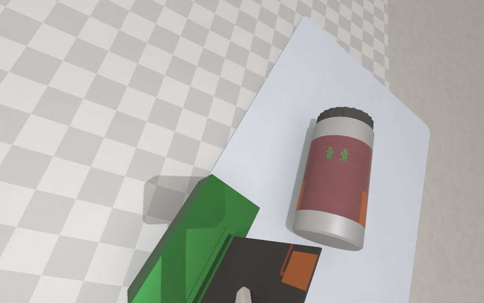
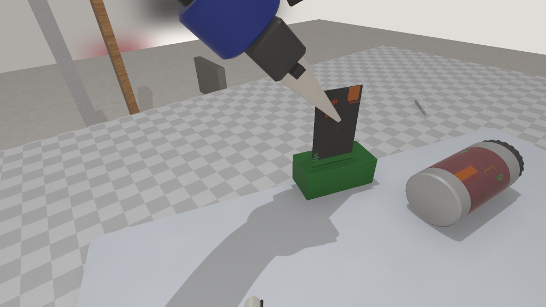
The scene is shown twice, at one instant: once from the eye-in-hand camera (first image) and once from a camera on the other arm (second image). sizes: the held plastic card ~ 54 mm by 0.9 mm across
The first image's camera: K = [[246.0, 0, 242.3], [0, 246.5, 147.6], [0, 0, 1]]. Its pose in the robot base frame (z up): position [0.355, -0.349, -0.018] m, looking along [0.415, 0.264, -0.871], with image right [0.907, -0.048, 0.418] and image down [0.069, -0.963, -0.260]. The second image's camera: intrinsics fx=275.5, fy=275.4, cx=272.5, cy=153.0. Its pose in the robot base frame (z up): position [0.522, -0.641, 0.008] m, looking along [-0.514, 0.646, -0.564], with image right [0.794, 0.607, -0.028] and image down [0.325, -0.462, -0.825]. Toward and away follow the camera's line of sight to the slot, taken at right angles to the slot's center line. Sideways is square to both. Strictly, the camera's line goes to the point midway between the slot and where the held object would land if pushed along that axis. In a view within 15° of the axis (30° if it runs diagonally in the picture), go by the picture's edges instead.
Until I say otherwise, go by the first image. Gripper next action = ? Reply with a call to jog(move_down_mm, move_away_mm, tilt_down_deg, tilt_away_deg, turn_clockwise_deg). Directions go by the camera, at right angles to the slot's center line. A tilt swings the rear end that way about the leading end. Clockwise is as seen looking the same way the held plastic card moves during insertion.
jog(-0.1, 0.0, 0, 0, 0)
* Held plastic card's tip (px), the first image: (214, 275)
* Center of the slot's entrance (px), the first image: (210, 272)
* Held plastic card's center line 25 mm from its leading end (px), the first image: (228, 284)
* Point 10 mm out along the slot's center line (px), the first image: (215, 275)
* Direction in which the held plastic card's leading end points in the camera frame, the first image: [-0.42, 0.26, 0.87]
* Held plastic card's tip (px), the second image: (332, 156)
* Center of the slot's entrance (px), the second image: (331, 162)
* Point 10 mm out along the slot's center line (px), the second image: (332, 155)
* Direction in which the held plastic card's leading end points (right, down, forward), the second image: [0.03, 0.82, 0.56]
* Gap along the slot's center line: 9 mm
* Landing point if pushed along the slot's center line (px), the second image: (331, 162)
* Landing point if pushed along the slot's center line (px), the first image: (210, 273)
